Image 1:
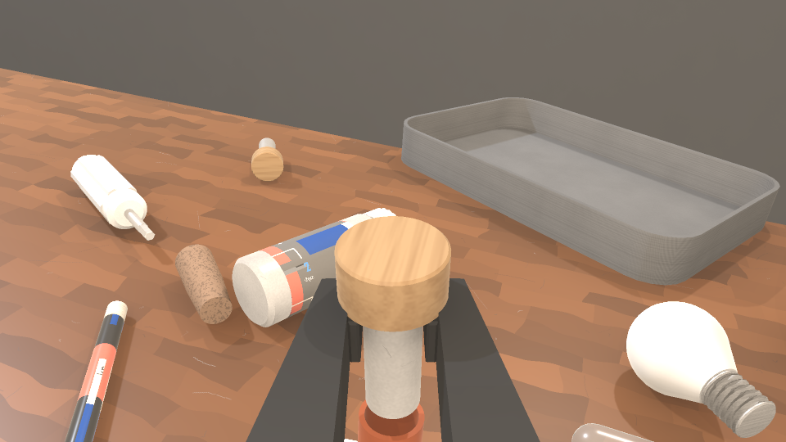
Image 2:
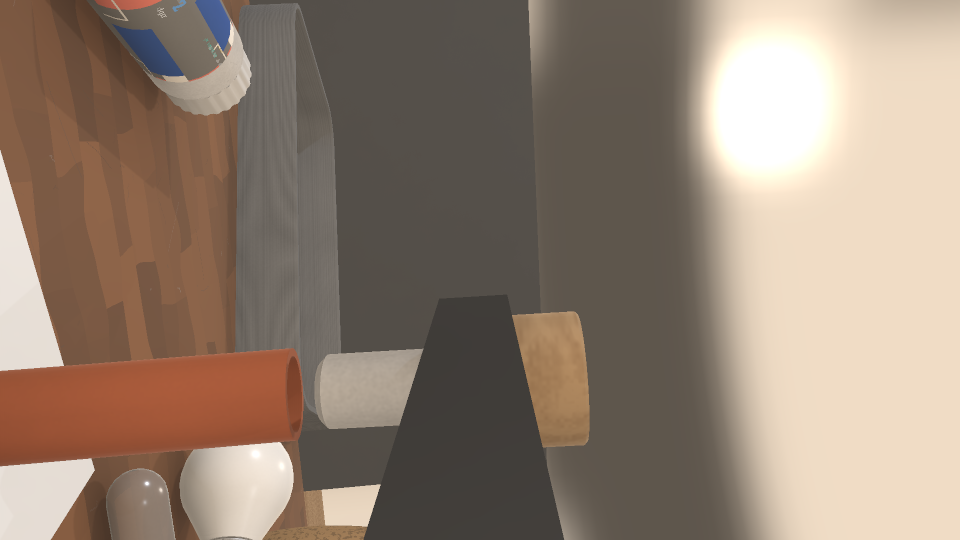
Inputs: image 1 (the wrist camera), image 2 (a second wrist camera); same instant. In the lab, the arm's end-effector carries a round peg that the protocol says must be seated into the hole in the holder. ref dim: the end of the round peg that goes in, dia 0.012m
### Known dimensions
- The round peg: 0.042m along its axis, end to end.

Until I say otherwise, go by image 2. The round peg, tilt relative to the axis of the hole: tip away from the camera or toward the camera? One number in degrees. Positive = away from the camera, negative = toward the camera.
7
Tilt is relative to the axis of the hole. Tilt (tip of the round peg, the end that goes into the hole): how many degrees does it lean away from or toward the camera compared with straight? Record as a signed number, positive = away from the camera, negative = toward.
7°
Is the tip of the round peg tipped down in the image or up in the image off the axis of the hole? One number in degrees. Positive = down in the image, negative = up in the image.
-1
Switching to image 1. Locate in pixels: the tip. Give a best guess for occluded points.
(392, 400)
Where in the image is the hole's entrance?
(391, 414)
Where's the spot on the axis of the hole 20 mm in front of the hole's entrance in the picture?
(397, 344)
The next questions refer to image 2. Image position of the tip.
(322, 391)
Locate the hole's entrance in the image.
(294, 393)
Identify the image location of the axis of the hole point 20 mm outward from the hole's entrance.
(418, 383)
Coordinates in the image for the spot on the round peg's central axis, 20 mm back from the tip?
(445, 384)
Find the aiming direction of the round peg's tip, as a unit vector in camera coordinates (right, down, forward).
[-1.00, 0.06, 0.04]
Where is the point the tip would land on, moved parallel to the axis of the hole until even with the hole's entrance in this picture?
(294, 394)
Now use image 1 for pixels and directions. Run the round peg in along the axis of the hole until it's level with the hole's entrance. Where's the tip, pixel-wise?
(391, 414)
